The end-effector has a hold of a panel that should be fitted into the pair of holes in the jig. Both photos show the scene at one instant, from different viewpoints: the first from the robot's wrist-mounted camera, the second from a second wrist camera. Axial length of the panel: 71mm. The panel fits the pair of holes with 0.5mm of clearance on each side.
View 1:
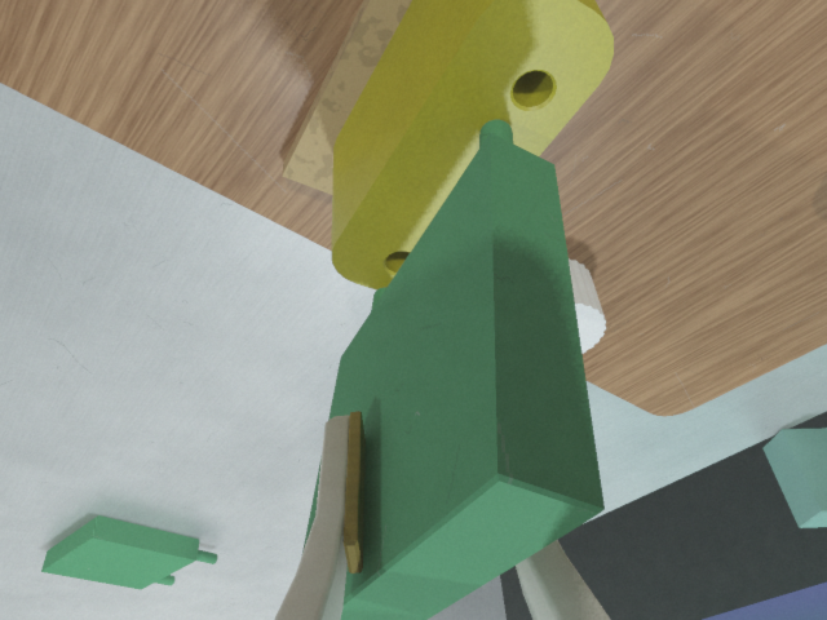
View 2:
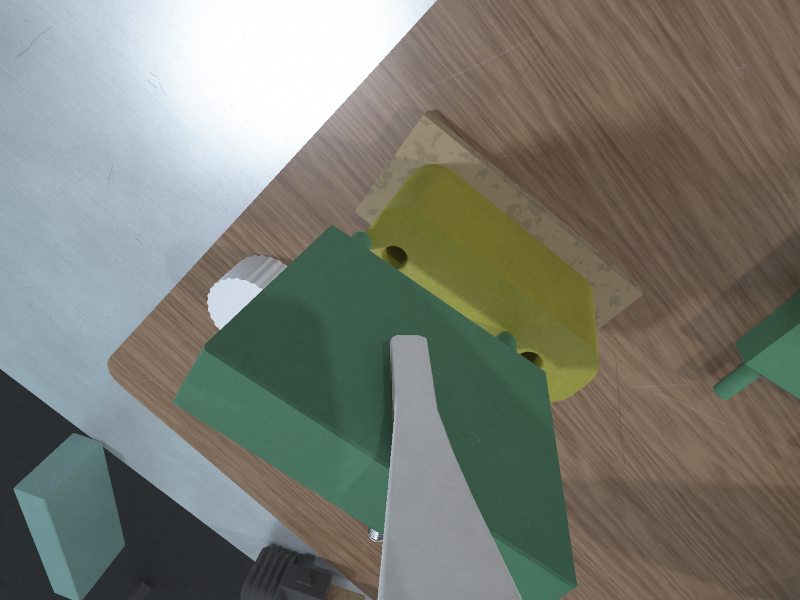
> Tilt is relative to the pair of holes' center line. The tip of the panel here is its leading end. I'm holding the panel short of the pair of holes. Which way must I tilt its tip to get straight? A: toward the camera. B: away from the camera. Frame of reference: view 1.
A

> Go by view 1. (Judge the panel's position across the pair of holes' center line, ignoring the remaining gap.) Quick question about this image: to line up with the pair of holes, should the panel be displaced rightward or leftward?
It should be displaced rightward.

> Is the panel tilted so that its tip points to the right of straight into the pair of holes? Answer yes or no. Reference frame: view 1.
yes

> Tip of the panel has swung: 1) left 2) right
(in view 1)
2

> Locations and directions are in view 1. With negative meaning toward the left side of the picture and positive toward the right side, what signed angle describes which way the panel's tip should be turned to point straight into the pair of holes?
-7°

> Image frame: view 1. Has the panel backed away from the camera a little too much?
Yes

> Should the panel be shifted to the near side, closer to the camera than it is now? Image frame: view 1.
Yes

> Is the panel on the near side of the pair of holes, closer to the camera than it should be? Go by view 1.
No

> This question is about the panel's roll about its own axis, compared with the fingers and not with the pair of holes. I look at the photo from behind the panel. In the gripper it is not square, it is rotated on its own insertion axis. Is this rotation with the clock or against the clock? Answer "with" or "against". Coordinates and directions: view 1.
with

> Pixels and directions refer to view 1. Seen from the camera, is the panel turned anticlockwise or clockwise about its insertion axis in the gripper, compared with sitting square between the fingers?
Clockwise

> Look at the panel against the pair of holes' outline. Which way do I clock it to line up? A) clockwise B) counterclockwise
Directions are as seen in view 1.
A
